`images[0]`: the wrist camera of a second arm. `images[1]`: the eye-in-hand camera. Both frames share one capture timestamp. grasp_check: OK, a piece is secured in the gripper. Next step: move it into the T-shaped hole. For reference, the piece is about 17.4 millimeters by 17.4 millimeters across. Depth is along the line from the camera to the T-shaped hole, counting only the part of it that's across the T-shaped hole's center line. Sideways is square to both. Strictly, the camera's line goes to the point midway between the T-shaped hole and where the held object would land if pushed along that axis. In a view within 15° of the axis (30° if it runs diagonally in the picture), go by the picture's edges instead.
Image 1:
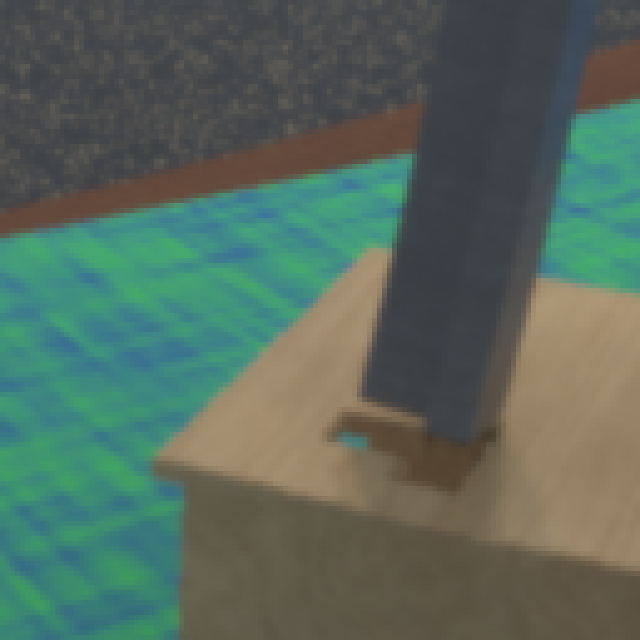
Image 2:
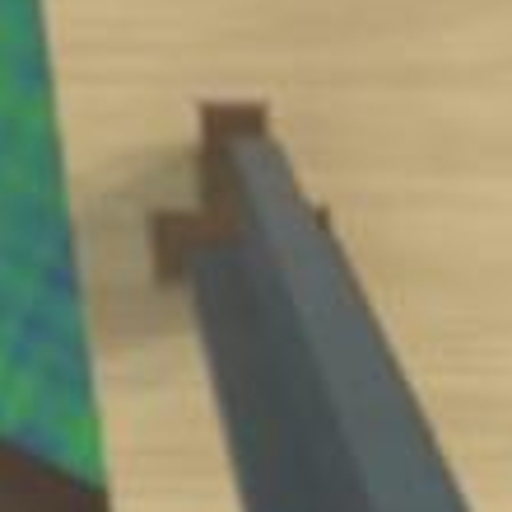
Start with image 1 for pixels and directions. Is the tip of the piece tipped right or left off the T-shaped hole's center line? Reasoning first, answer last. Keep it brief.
Tip at (423, 415)
50 mm back along its center line: (509, 44)
If it were straight, that would be at (452, 51)
The difference has a component of 58.4 px right
At about 7.98 px/mm, that's 58.4 / 7.98 = 7.3 mm
Its tail end leans asin(7.3 / 50) = 8° that way, so its tip points left
Answer: Left
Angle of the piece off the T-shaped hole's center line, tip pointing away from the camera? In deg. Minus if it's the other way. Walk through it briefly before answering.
If it were straight, the piece would be seen about 62° from end-on
It's seen about 74° from end-on
Its tail end leans 74 - 62 = 12° farther from the camera, so its tip points closer to the camera
Answer: -12
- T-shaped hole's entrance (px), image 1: (406, 440)
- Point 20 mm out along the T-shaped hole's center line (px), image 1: (417, 302)
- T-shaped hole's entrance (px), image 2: (235, 200)
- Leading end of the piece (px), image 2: (259, 217)
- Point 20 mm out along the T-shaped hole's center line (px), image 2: (212, 253)
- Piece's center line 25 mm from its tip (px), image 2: (293, 308)
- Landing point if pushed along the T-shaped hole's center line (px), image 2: (261, 211)
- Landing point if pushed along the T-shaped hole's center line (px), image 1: (421, 432)
